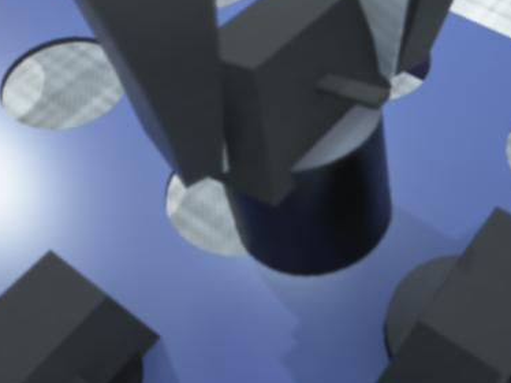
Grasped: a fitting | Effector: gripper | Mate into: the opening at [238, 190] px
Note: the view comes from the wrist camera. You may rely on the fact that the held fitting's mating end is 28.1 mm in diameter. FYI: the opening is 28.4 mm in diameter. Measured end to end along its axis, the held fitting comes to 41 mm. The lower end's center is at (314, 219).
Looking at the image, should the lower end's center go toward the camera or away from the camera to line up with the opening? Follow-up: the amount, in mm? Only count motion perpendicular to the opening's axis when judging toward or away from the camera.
away, 9.3 mm

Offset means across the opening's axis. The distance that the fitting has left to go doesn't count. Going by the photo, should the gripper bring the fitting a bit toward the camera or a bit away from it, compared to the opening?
A bit away from the camera, 9.3 mm.

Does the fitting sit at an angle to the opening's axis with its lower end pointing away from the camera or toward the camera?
toward

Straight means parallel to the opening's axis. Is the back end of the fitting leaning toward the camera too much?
No
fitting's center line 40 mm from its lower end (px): (274, 24)
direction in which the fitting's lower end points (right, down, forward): [0.18, 0.75, 0.63]
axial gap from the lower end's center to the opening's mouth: 3.8 mm
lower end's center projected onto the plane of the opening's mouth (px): (313, 229)
